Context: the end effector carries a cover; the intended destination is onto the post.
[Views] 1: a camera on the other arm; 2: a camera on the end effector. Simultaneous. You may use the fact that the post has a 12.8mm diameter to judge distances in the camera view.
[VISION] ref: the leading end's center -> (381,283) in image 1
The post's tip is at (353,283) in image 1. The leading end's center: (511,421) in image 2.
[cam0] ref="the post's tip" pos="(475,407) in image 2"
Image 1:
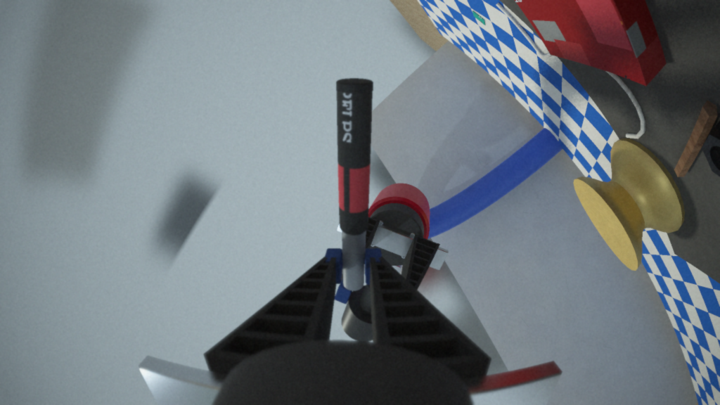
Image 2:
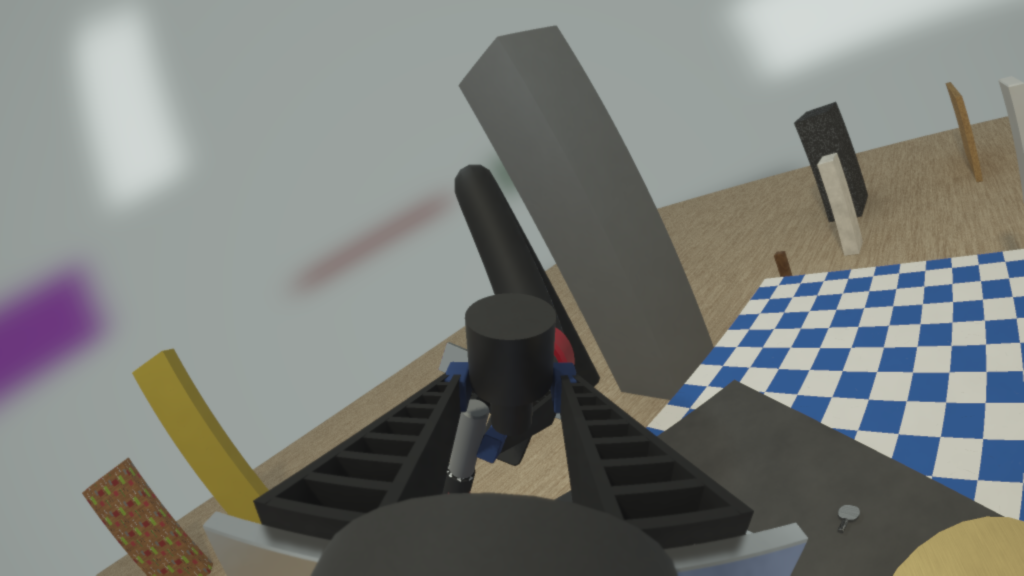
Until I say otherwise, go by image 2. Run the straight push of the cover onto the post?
Not yet. Tilt the cover's rear end 12.6° to the right and 2.8° away from the viewer, pivoting on its leading end. Shift the cover 16.6 mm to the left and 5.4 mm away from the viewer. Then push it straight on.
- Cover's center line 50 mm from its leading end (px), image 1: (363,321)
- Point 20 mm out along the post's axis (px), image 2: (483,373)
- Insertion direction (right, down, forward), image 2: [-0.22, 0.88, 0.43]
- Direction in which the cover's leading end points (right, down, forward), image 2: [0.01, 0.89, 0.45]
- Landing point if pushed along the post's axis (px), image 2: (510,425)
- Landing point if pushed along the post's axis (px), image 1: (381,281)

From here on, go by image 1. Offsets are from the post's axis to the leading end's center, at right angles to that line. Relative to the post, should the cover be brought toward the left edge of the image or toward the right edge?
It should be brought toward the left edge.

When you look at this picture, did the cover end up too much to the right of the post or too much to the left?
right
